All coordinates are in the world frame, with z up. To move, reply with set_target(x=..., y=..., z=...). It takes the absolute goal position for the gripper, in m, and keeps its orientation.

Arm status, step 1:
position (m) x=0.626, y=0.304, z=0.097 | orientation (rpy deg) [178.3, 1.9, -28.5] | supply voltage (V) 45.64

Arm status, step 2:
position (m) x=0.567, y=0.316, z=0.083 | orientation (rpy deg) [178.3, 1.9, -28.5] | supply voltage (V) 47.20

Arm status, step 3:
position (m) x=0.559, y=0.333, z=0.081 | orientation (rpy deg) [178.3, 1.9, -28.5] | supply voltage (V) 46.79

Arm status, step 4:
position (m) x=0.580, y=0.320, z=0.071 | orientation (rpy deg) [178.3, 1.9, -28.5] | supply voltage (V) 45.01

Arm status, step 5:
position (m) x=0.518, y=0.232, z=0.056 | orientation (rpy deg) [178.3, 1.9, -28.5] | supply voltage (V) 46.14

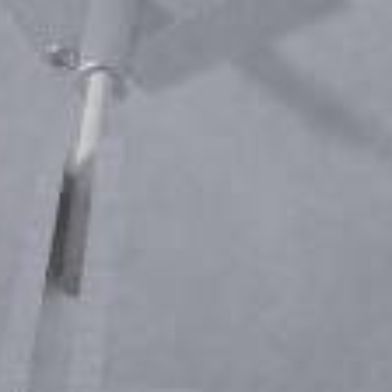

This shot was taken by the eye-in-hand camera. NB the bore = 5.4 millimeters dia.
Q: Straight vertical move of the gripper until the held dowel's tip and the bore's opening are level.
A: set_target(x=0.518, y=0.232, z=0.054)

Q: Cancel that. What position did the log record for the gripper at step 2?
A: x=0.567, y=0.316, z=0.083

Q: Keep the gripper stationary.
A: set_target(x=0.518, y=0.232, z=0.056)
